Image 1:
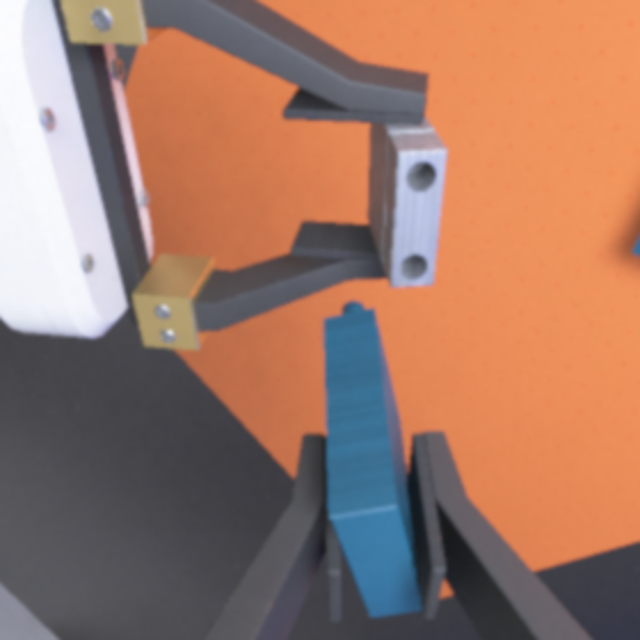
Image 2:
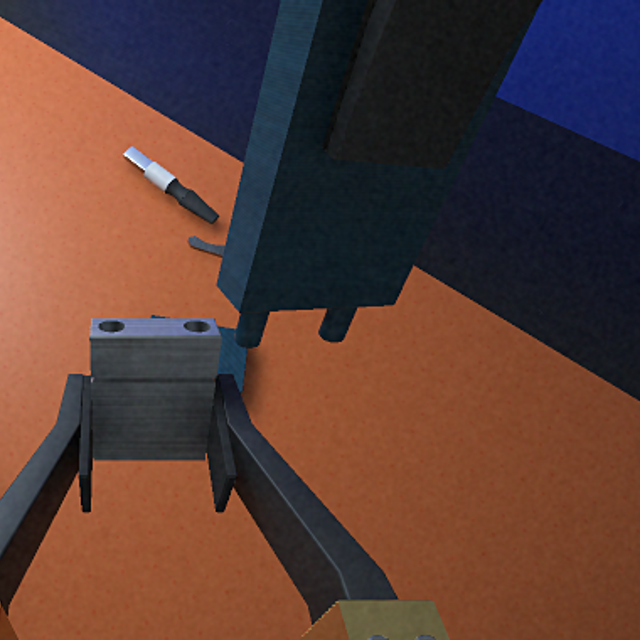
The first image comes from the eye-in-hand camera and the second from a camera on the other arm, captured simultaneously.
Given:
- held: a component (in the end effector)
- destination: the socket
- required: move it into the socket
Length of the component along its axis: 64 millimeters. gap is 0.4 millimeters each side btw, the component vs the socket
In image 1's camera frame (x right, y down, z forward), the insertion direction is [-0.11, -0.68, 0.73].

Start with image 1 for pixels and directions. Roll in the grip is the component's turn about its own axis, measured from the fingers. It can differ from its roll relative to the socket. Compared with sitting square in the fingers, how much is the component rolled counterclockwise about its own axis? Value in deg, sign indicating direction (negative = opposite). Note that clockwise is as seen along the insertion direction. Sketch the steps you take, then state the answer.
Across its tip, its midline runs from x=351, y=345 to x=372, y=340
Square in the fingers, that would run from x=350, y=343 to x=373, y=342
So it's rolled about 13° counterclockwise
So: +13
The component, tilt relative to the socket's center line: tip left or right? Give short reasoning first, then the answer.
Tip at x=361, y=343
50 mm back along its center line: x=376, y=507
If it were straight, that would be at x=399, y=492
The difference has a component of 26.8 px left
At about 5.24 px/mm, that's 26.8 / 5.24 = 5.1 mm
Its back end leans asin(5.1 / 50) = 6° that way, so its tip points right
So: Right
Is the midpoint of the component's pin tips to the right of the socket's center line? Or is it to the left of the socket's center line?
Left
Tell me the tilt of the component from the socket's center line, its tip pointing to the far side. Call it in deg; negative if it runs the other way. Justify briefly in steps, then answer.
Tip at x=361, y=343
50 mm back along its center line: x=376, y=507
If it were straight, that would be at x=399, y=492
The difference has a component of 8.3 px to the far side
At about 3.55 px/mm, that's 8.3 / 3.55 = 2.3 mm
Its back end leans asin(2.3 / 50) = 3° that way, so its tip points to the near side
So: -3
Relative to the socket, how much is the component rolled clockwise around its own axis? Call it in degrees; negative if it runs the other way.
-13
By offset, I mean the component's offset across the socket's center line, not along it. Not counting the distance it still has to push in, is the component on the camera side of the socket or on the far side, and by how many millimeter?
On the far side, 22.8 mm.
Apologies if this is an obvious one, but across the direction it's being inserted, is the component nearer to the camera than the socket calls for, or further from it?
further
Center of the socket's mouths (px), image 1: x=417, y=224
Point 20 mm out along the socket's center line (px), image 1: x=437, y=268
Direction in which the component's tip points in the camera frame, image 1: [-0.03, -0.74, 0.67]
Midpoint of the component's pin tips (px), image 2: x=289, y=340
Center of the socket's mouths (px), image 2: x=154, y=326
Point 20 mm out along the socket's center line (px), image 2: x=158, y=242
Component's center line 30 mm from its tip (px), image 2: x=339, y=197
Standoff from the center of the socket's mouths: 2.4 mm
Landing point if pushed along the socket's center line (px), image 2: x=286, y=350
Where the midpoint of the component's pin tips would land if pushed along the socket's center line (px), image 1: x=360, y=337
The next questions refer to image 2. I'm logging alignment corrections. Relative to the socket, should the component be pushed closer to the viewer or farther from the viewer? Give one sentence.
It should be pushed farther from the viewer.
